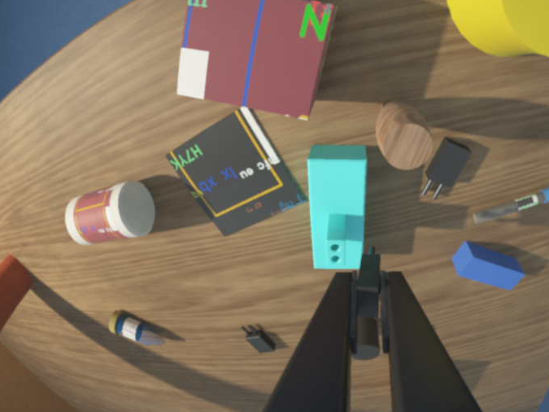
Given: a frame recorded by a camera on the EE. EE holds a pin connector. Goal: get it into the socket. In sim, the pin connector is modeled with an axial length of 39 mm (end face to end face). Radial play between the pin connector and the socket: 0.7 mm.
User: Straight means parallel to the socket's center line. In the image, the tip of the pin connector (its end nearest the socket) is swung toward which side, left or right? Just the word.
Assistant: right

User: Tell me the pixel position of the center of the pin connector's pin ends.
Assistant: (372, 255)

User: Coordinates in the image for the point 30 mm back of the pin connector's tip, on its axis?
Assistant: (368, 290)

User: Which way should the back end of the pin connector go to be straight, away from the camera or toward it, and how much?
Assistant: Away from the camera, 10 degrees.

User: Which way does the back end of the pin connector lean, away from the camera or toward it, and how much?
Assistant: Toward the camera, 10 degrees.

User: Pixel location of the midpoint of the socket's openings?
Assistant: (335, 253)

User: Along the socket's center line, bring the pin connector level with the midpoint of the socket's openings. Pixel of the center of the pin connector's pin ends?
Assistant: (371, 251)

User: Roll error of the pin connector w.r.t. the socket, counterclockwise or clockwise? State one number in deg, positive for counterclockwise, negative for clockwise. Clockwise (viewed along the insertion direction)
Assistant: 3

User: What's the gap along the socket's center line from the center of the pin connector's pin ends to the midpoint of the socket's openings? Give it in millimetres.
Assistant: 4 mm
